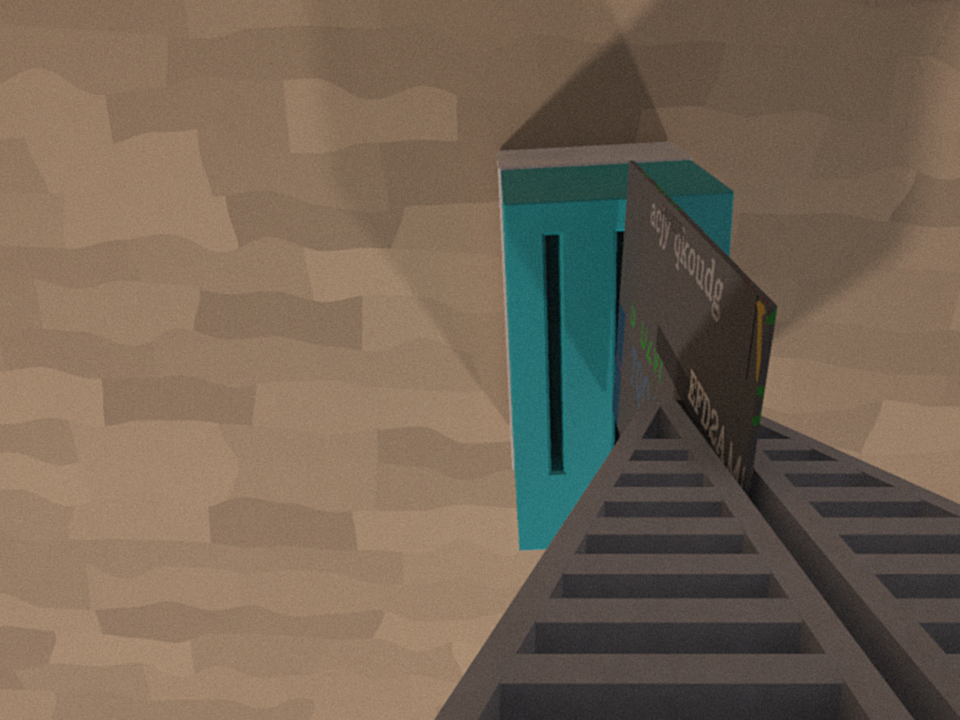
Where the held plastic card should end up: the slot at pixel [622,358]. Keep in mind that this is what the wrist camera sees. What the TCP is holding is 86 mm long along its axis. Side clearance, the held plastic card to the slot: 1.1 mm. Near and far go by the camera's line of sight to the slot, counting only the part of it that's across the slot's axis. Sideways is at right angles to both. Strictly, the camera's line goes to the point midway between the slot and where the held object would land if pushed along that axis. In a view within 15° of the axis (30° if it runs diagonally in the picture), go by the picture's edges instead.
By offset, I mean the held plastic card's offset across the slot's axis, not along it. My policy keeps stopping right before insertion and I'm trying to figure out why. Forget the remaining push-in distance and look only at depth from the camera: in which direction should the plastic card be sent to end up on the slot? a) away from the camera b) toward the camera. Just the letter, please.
a
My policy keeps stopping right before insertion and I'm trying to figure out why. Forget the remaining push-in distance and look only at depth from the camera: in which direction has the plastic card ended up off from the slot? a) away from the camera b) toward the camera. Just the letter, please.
b
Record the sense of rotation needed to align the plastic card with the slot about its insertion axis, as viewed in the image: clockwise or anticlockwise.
anticlockwise
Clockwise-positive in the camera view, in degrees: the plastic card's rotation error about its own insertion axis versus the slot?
3°
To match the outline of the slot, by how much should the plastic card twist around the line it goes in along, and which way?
Anticlockwise, 3°.
